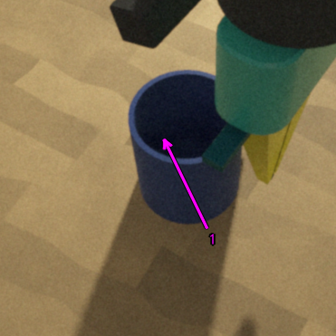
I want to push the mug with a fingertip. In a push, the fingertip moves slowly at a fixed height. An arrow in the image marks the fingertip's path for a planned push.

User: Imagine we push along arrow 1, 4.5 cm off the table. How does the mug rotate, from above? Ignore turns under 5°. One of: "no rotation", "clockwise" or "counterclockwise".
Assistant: clockwise
